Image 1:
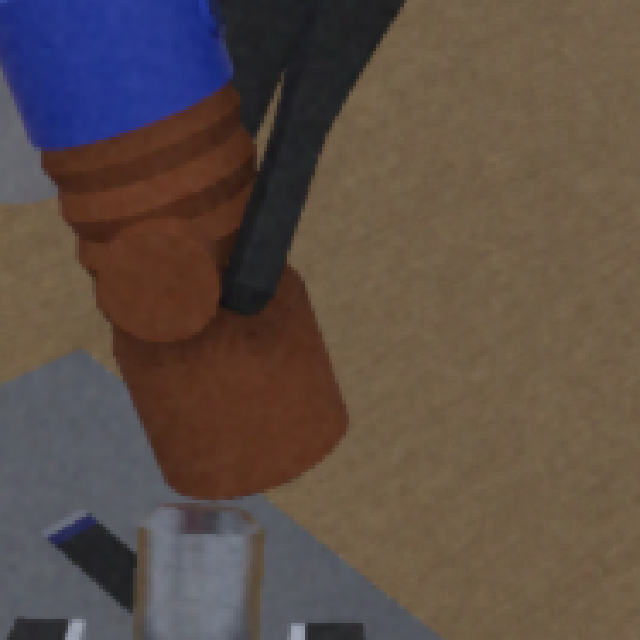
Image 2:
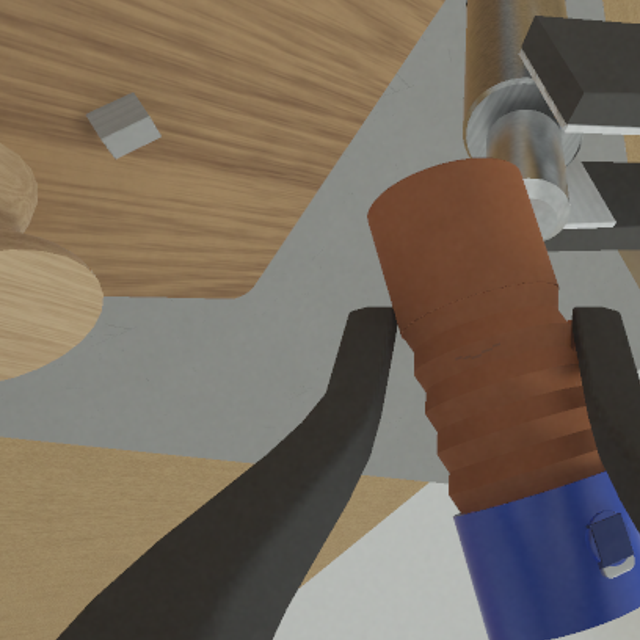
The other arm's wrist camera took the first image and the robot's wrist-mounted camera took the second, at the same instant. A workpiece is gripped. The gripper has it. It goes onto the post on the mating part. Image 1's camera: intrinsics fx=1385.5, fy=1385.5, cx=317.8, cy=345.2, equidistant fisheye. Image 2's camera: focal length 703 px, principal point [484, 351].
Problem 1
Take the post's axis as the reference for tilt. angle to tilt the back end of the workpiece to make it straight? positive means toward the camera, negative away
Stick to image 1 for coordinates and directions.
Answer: -26°
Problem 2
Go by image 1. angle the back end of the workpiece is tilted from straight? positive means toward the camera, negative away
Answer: +26°
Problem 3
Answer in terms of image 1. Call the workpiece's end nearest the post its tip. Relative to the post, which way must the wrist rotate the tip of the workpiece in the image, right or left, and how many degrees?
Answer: Left, 21 degrees
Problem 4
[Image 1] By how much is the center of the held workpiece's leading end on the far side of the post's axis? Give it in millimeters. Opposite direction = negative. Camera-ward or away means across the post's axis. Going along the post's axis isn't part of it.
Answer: 13.9
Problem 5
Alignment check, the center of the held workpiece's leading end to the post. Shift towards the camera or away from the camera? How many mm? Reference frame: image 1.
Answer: Towards, 13.9 mm
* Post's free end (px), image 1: [202, 507]
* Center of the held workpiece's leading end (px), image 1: [256, 446]
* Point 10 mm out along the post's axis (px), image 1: [207, 406]
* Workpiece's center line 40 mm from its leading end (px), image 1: [130, 102]
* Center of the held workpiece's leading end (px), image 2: [444, 197]
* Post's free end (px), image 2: [528, 221]
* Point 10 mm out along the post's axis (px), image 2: [531, 269]
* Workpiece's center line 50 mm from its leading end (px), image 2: [561, 573]
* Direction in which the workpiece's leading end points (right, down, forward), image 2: [-0.29, -0.94, 0.17]
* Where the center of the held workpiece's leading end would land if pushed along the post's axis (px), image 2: [446, 171]
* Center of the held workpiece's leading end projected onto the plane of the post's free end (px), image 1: [253, 499]
